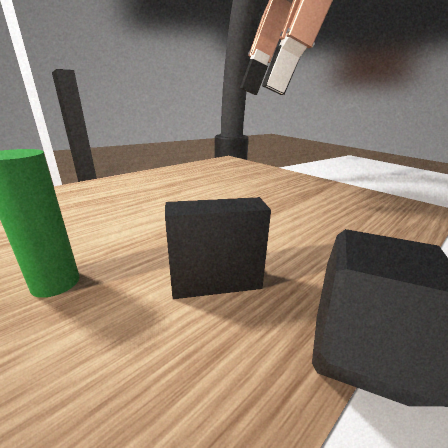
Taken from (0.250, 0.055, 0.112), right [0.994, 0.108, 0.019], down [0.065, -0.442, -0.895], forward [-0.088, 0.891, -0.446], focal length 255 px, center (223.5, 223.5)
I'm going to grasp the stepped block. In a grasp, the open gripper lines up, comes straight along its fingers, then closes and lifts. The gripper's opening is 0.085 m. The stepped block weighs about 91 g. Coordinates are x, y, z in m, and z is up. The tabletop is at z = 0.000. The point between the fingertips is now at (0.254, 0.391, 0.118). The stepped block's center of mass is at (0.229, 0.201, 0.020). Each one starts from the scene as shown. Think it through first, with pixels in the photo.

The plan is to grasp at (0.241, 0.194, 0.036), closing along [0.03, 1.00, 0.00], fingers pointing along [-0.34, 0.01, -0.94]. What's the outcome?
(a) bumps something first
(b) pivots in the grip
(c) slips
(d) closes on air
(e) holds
Open fingertips: (221, 275) and (237, 207)
Their height above the table: 0.036 m
Way in: clear.
The fingers overlap it by 0.025 m from their tips.
Width at the pads: 0.029 m
Once gripped, the pads press on it head-on.
Weight: about 91 g
Center of mass: (213, 247)
The pads can hold that.
Answer: e

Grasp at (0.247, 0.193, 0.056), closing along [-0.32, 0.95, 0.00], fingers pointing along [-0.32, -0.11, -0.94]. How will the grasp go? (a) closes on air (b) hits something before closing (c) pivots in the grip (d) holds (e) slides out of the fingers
Open fingertips: (225, 182) and (269, 241)
Their height above the table: 0.056 m
Way in: clear.
The fingers overlap it by 0.004 m from their tips.
Width at the pads: 0.020 m
Once gripped, the pads press on it head-on.
Weight: about 91 g
Center of mass: (213, 247)
The pads can hold that.
Answer: d

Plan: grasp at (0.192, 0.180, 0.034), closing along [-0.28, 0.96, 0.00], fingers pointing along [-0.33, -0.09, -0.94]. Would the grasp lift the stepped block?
Open fingertips: (152, 212) and (138, 289)
Their height above the table: 0.034 m
Way in: clear.
The fingers overlap it by 0.027 m from their tips.
Width at the pads: 0.019 m
Once gripped, the pads press on it head-on.
Weight: about 91 g
Center of mass: (213, 247)
The pads can hold that.
Answer: Yes

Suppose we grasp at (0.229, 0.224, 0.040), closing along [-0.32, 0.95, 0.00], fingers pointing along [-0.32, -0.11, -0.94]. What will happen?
Open fingertips: (209, 188) and (233, 235)
Their height above the table: 0.040 m
Way in: a finger hits the stepped block at (267, 210).
Answer: A finger hits the stepped block on the way in.

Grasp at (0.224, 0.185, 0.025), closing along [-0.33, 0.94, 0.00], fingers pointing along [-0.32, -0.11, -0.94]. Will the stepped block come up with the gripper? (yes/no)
Open fingertips: (193, 224) and (215, 303)
Their height above the table: 0.025 m
Way in: clear.
The fingers overlap it by 0.037 m from their tips.
Width at the pads: 0.020 m
Once gripped, the pads press on it head-on.
Weight: about 91 g
Center of mass: (213, 247)
The pads can hold that.
Answer: yes
